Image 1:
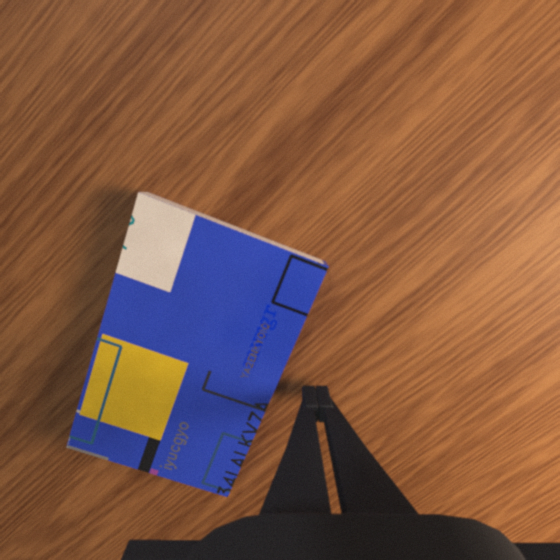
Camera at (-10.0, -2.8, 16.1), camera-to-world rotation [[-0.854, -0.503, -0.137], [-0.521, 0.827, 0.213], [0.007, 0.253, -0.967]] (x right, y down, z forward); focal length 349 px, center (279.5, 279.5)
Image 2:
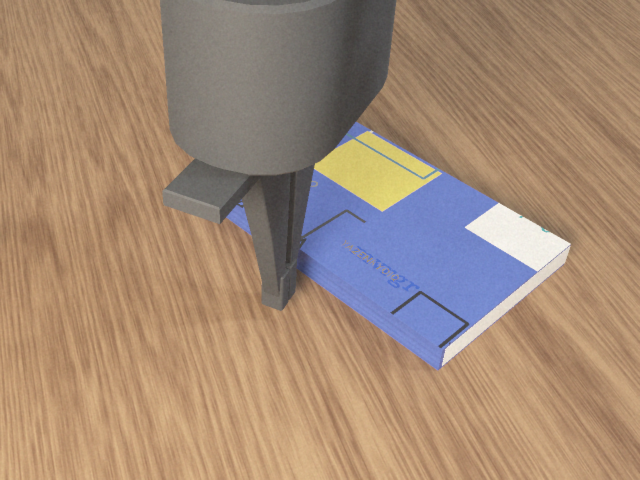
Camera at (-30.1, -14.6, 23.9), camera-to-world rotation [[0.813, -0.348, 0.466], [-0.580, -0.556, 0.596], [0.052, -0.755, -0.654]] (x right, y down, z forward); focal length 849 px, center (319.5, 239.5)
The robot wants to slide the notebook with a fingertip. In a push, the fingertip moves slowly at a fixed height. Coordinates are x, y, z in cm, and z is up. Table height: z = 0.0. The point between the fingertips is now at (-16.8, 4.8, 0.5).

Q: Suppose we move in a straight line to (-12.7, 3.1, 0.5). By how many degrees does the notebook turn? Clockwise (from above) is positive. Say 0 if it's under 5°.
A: -18
